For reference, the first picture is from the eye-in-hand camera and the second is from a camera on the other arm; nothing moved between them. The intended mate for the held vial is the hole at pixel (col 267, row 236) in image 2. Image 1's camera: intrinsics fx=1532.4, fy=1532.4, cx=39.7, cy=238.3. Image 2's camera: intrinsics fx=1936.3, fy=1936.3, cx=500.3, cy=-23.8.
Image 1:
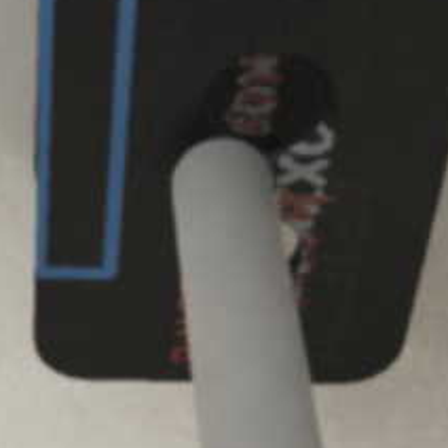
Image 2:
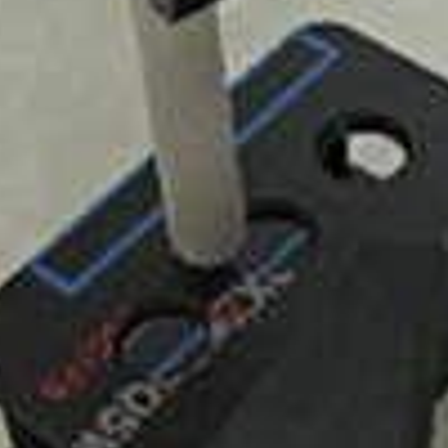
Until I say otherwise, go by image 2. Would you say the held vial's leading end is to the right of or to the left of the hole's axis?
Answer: Left

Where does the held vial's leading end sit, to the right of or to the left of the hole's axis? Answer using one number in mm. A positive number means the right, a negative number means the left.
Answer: -6.7

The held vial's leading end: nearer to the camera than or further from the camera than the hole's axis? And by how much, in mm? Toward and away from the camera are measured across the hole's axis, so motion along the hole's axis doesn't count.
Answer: Nearer, 0.9 mm

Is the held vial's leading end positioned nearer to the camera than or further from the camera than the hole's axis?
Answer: Nearer

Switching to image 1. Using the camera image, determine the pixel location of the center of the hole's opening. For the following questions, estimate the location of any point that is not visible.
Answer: (268, 109)

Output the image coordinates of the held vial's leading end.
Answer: (220, 174)

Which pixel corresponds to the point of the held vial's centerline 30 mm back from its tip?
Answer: (257, 422)

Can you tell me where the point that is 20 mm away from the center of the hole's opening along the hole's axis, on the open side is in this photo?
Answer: (297, 257)

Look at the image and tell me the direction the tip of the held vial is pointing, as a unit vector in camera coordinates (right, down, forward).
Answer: [0.00, -0.64, 0.77]

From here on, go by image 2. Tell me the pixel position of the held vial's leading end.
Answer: (209, 239)

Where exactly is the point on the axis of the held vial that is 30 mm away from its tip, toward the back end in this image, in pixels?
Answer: (181, 57)

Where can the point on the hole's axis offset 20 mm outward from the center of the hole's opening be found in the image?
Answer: (253, 121)

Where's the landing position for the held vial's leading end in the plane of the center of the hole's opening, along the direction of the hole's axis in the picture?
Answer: (211, 251)

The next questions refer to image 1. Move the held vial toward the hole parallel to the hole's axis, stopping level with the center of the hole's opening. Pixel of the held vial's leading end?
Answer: (218, 159)
